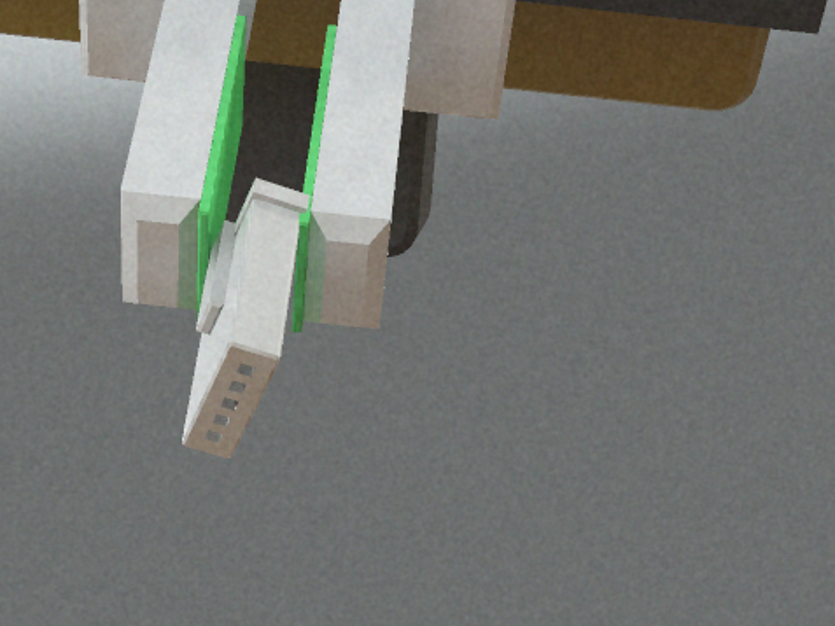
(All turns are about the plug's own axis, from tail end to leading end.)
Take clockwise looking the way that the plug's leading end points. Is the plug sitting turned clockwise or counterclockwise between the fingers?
counterclockwise
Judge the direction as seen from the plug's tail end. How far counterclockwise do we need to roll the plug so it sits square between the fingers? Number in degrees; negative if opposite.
-16.0
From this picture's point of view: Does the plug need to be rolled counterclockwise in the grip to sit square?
yes
